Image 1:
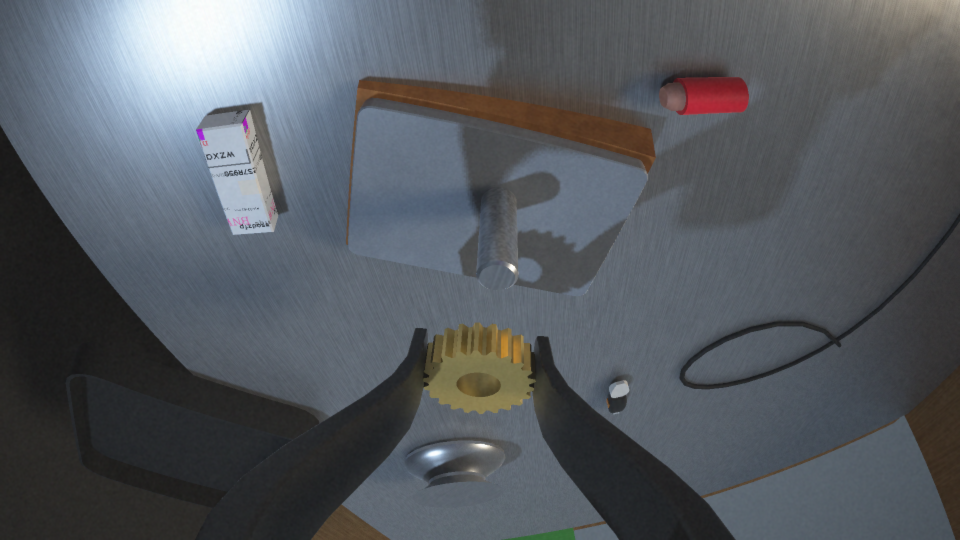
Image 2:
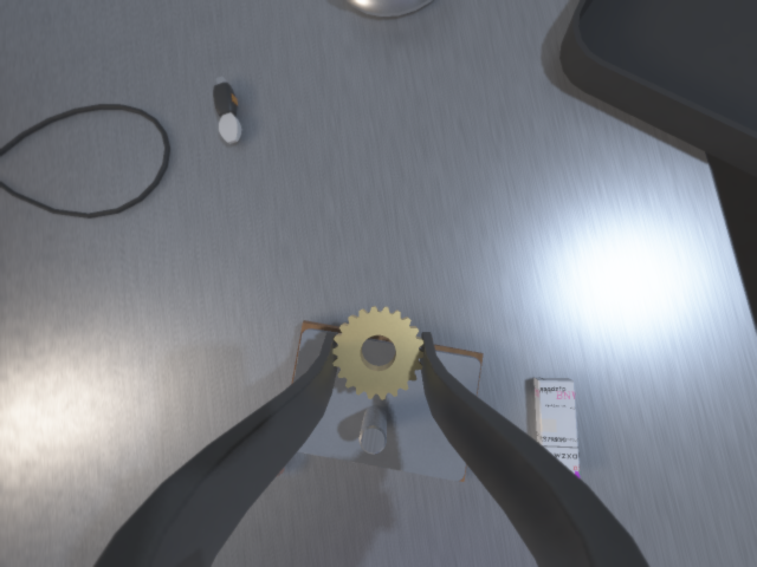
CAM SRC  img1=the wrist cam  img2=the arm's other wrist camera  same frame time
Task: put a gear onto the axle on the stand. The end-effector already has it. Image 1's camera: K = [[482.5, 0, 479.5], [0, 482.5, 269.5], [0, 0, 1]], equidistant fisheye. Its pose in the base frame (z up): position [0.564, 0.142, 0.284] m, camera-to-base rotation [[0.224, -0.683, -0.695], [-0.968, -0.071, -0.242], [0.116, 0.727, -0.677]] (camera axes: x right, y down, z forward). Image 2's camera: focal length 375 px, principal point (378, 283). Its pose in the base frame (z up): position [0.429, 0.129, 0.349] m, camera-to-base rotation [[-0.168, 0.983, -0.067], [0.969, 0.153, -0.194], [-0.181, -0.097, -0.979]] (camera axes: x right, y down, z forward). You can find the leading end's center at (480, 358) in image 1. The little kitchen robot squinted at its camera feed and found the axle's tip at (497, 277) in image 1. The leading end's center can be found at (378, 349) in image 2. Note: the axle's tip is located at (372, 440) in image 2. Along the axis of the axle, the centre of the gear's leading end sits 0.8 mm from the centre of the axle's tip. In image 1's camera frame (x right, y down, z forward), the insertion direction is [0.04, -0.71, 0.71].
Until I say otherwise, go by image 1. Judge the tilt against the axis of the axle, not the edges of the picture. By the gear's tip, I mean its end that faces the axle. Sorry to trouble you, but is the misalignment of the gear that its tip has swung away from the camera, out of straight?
Yes

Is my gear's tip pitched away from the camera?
Yes.

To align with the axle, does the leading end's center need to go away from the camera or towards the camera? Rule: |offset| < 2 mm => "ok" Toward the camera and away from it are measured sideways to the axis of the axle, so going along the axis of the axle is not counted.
Towards

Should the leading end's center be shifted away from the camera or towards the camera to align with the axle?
Towards
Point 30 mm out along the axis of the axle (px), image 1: (494, 380)
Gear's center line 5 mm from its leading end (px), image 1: (479, 371)
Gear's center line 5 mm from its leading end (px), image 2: (378, 351)
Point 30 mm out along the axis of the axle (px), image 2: (369, 475)
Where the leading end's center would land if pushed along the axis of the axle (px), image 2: (378, 348)
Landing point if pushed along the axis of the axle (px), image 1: (480, 356)
